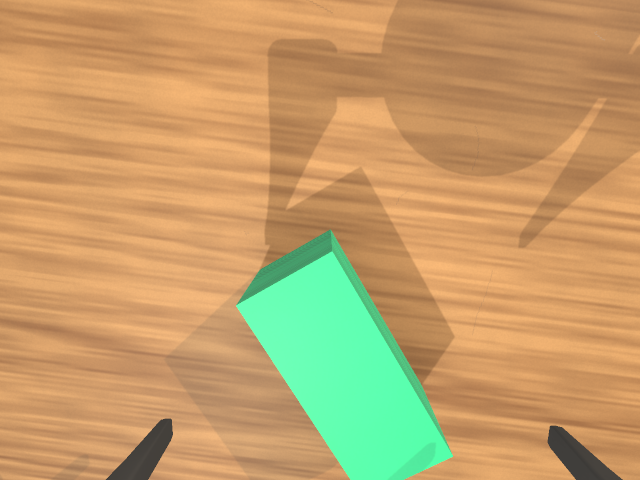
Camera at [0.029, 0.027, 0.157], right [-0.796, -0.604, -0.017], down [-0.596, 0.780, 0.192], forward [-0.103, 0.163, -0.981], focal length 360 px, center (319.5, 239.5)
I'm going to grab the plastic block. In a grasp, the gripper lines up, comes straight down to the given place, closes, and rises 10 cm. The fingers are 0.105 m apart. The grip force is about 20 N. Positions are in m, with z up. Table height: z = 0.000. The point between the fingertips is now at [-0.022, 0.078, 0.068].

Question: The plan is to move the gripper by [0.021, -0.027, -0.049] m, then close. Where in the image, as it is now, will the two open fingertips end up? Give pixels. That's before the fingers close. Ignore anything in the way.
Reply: [215, 264] and [481, 267]

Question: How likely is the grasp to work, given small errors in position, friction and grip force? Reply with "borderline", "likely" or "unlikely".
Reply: unlikely

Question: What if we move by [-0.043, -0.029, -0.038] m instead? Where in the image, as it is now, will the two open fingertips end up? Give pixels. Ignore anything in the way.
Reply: [348, 367] and [625, 371]

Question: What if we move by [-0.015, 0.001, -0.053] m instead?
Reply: [252, 359] and [497, 363]

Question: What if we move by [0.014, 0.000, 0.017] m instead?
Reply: [89, 444] and [546, 453]

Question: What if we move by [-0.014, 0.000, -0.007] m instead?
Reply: [220, 436] and [569, 443]
